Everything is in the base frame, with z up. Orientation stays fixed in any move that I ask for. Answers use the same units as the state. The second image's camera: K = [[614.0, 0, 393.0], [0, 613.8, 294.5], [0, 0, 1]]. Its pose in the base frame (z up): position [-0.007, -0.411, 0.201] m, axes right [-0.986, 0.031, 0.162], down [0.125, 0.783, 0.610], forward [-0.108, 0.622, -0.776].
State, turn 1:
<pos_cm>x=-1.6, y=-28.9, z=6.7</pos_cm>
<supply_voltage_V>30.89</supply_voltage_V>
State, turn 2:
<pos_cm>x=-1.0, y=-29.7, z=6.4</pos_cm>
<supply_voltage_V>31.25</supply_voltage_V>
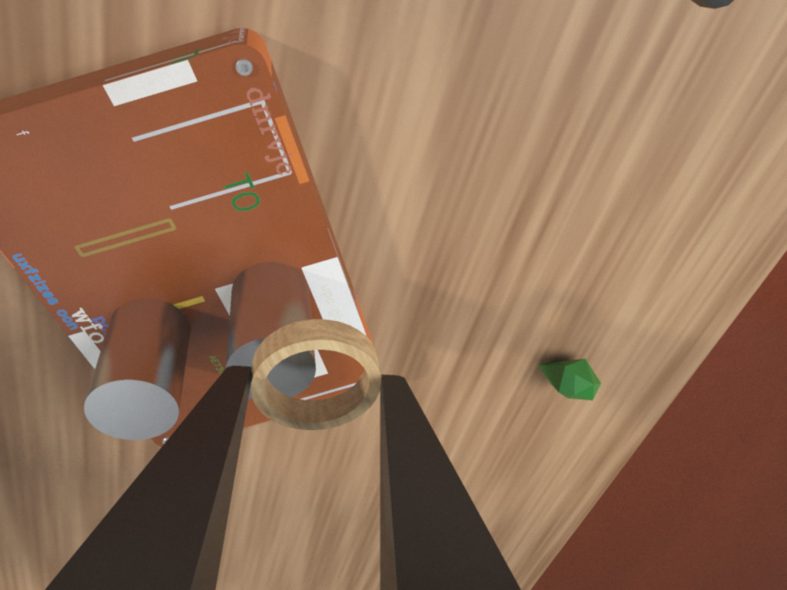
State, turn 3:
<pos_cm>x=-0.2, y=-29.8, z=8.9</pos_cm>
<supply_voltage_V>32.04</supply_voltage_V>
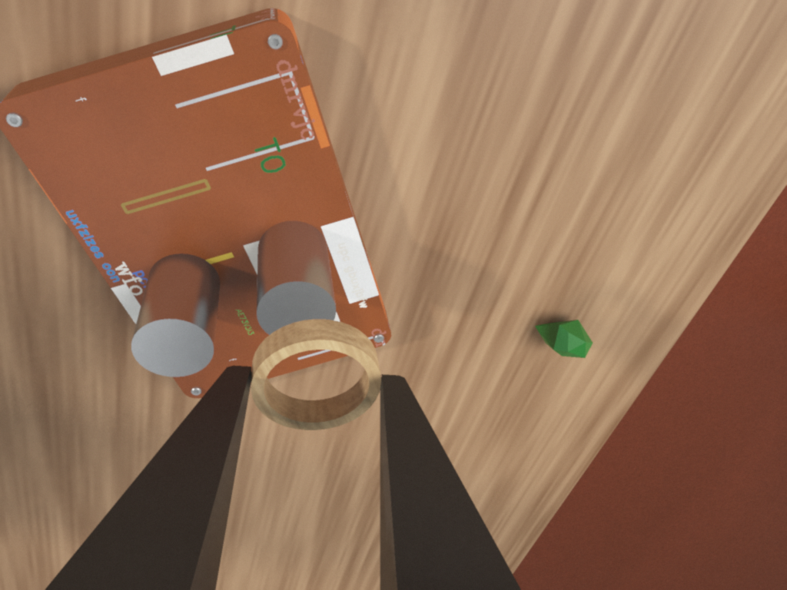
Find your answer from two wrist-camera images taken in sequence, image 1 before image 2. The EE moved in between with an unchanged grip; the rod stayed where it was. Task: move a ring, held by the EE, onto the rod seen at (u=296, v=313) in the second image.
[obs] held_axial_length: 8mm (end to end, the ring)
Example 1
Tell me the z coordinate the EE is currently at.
8.9 cm
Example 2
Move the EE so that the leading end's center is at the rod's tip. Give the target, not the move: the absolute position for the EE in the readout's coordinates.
x=0.3, y=-28.9, z=5.6
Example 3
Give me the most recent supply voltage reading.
32.04 V
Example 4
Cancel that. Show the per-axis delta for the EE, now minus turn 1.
x=1.4, y=-0.9, z=2.2
